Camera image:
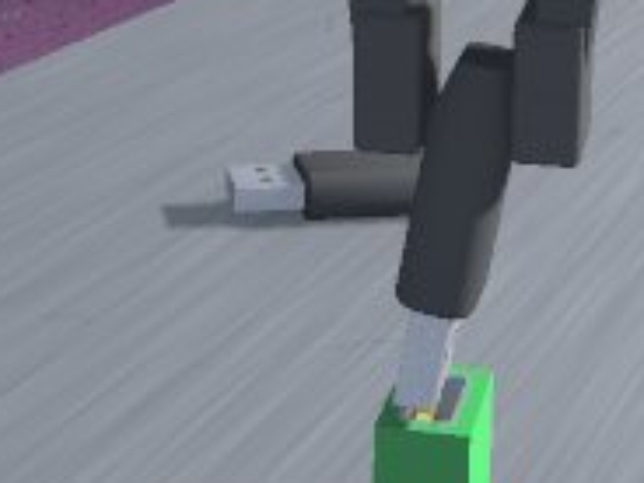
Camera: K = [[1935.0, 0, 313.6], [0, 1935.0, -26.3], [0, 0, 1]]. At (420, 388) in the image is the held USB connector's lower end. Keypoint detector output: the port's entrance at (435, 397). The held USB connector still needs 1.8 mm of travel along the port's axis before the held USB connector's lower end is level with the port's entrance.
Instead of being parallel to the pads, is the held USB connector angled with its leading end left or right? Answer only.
Left
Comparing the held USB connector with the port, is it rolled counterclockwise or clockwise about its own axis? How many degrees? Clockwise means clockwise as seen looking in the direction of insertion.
0.0°
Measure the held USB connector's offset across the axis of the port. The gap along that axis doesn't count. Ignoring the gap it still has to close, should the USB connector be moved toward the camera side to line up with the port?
No
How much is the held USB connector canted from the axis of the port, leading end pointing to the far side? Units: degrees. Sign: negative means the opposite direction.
1.3
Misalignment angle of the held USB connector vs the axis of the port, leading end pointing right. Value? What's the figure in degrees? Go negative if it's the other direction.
-9.5
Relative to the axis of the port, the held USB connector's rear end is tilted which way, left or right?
Right
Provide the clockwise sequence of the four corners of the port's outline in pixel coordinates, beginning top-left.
(422, 373), (467, 377), (449, 423), (402, 418)
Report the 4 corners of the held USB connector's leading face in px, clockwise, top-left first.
(410, 363), (448, 373), (431, 416), (391, 405)
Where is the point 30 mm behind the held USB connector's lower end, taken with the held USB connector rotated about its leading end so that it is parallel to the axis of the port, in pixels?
(426, 131)
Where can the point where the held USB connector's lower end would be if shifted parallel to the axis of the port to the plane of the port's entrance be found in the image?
(420, 403)
